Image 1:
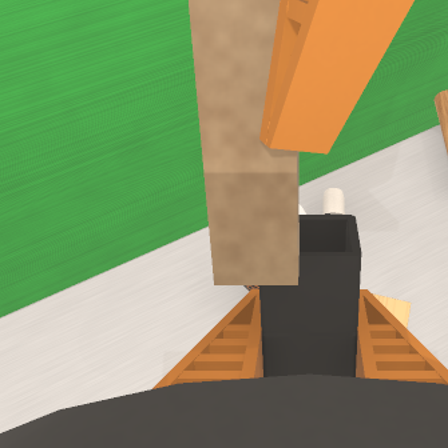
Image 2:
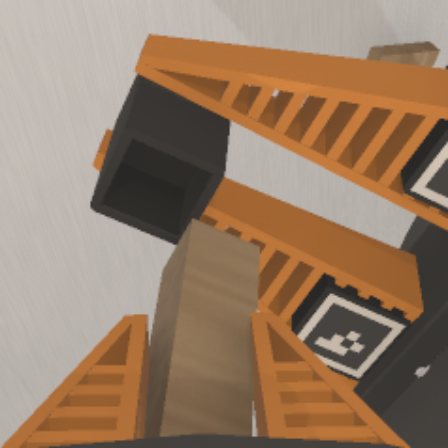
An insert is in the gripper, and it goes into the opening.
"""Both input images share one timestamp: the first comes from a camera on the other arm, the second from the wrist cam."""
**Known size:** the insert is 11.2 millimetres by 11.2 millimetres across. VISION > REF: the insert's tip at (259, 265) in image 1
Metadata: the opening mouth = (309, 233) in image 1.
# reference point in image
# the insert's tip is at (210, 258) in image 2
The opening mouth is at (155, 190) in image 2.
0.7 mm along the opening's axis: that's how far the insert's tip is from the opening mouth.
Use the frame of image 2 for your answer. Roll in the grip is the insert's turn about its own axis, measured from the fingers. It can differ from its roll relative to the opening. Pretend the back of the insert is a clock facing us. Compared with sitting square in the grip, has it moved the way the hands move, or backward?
It has moved the way the hands move, 26°.
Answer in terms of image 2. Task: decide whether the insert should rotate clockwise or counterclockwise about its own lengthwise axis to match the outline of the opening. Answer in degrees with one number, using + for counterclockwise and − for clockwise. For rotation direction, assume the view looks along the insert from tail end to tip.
0
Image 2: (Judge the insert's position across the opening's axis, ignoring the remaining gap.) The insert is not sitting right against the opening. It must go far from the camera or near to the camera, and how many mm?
Near to the camera, by 10.3 mm.
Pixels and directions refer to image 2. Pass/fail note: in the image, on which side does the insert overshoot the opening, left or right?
Right
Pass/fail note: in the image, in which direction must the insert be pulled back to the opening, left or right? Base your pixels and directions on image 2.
Left
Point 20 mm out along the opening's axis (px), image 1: (309, 106)
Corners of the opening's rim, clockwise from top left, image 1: (272, 218), (346, 218), (350, 251), (268, 251)
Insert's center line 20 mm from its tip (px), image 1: (252, 124)
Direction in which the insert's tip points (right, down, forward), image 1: [0.00, 0.87, 0.49]
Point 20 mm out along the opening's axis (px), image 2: (137, 277)
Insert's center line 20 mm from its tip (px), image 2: (199, 350)
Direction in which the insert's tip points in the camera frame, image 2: [0.10, -0.66, 0.75]
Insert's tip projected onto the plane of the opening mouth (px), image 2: (210, 255)
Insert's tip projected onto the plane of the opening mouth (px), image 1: (259, 270)
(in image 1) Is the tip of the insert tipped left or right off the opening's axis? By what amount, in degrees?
0°
